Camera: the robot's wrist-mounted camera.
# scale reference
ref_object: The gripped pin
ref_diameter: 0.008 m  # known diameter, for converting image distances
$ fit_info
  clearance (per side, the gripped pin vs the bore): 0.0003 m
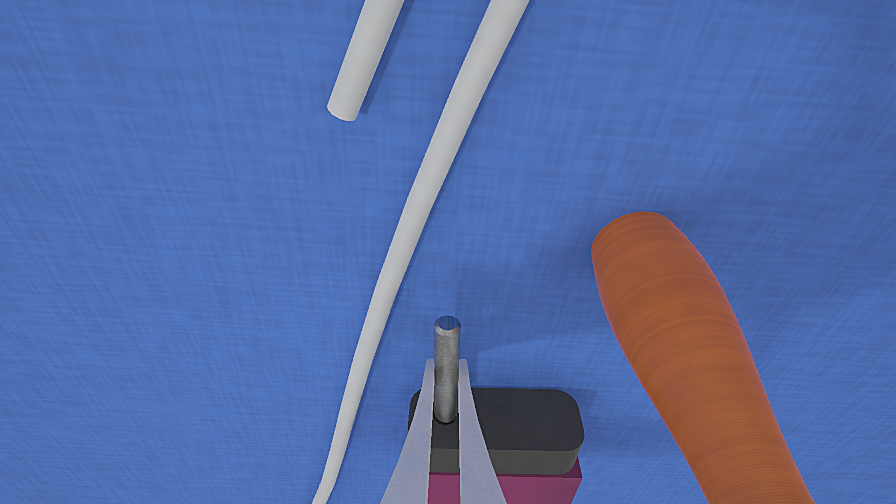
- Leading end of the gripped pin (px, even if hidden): (445, 414)
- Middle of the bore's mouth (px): (445, 412)
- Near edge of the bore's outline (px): (445, 423)
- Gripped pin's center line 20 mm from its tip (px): (446, 381)
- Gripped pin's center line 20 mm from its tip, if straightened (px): (446, 381)
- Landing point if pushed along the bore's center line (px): (445, 418)
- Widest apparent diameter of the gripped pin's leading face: 16 px
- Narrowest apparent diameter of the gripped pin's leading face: 14 px

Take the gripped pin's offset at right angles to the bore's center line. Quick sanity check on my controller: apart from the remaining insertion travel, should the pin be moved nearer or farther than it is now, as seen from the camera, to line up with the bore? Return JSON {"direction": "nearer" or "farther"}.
{"direction": "farther"}

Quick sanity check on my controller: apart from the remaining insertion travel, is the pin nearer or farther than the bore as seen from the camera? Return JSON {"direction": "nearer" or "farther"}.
{"direction": "nearer"}
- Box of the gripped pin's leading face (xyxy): [437, 407, 453, 421]
